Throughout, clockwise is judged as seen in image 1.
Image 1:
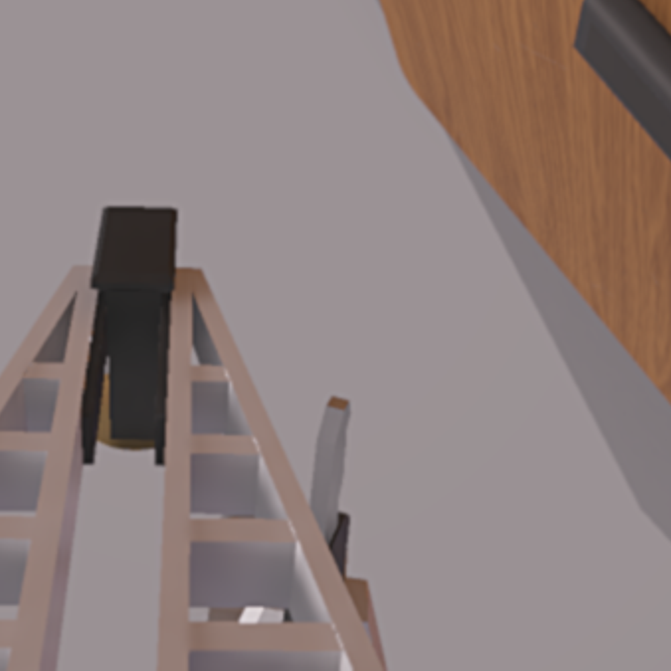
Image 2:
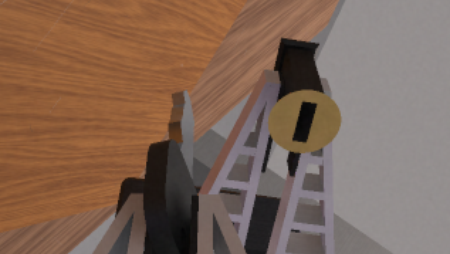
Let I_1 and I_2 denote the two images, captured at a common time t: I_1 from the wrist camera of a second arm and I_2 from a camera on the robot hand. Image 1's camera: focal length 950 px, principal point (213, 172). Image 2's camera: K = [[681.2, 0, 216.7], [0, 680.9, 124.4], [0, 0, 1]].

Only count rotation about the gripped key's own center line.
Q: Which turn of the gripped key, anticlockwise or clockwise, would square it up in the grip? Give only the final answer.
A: anticlockwise

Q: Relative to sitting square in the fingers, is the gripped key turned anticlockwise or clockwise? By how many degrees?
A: clockwise, 15°
